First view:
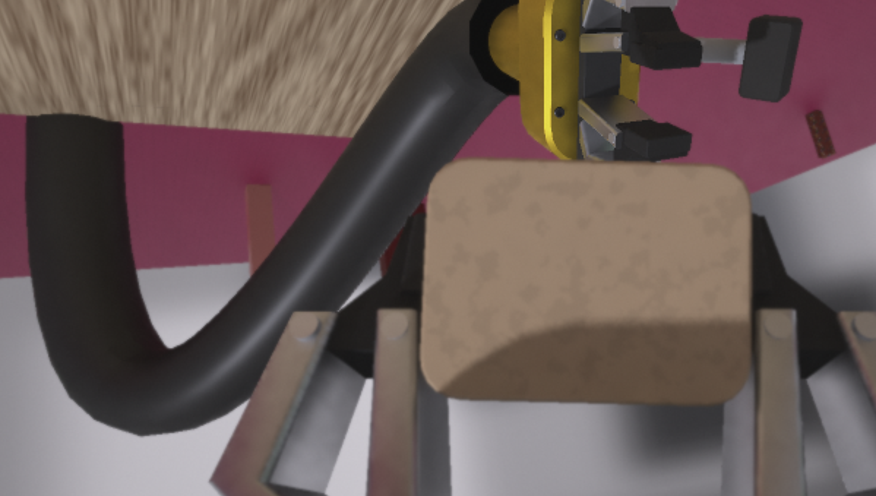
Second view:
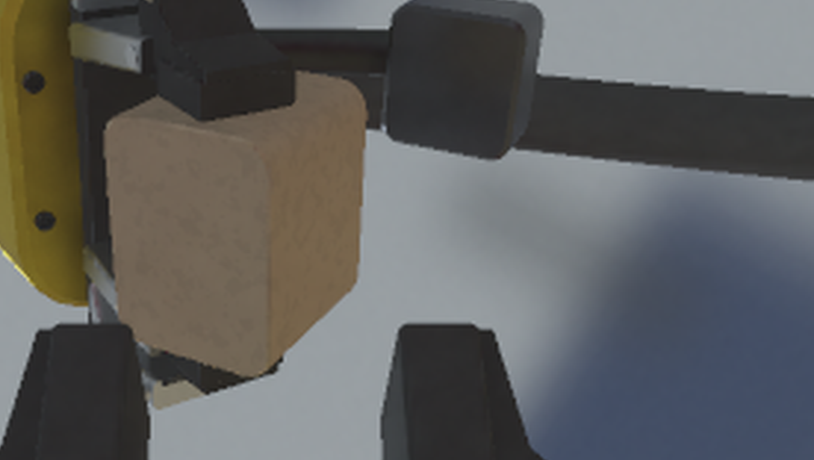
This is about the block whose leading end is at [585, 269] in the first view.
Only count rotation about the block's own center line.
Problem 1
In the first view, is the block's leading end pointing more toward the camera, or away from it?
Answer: away
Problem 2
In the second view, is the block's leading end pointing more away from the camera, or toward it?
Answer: toward
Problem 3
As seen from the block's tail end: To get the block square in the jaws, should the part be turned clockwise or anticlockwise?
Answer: anticlockwise
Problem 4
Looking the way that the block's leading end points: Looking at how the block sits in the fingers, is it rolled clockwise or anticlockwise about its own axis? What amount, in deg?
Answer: clockwise, 2 deg
